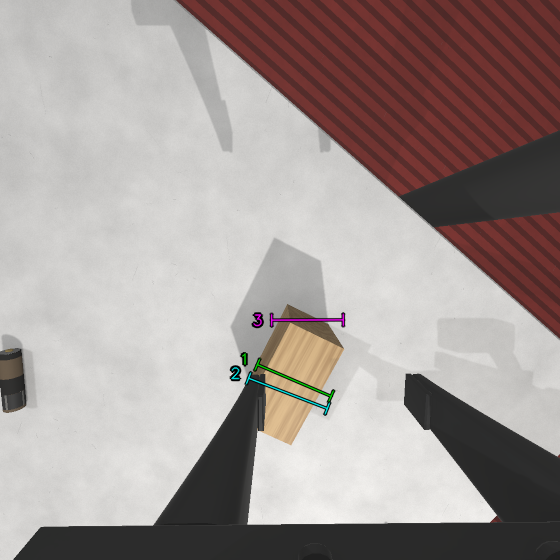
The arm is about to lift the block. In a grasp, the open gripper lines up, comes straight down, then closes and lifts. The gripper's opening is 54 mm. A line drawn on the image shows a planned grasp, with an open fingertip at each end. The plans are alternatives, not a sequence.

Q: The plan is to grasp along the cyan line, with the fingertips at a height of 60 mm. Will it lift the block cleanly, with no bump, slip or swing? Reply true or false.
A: false

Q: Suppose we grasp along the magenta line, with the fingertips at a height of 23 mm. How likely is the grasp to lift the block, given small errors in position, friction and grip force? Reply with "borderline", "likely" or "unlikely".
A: unlikely
